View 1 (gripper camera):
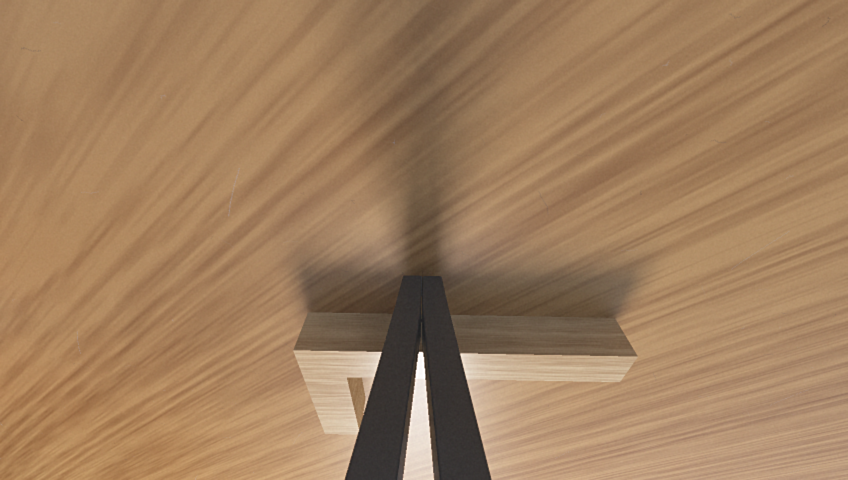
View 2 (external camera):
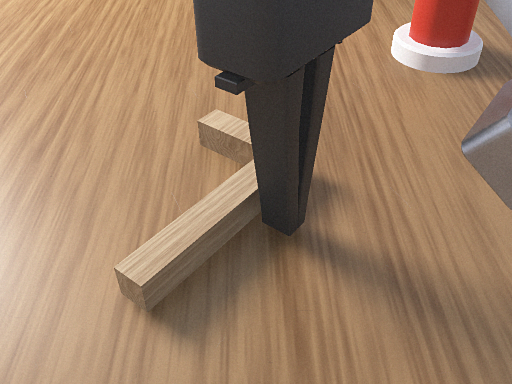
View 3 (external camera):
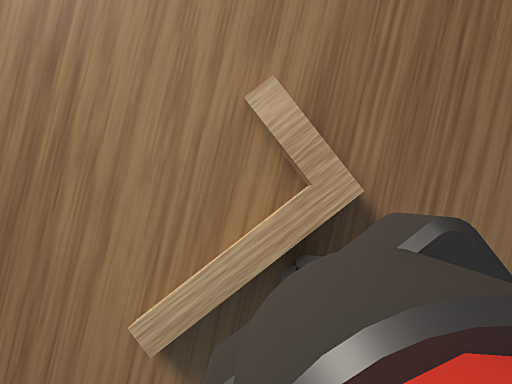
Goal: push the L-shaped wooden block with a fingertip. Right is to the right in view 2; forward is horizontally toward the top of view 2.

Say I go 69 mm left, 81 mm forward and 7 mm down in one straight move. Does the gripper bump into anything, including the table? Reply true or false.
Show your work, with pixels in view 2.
Path of the gripper's tip: [283, 221] to [192, 157]
Height above the table: 5 mm to -1 mm
After 10 mm, a finger hits the L-shaped wooden block at [268, 179].
Answer: true
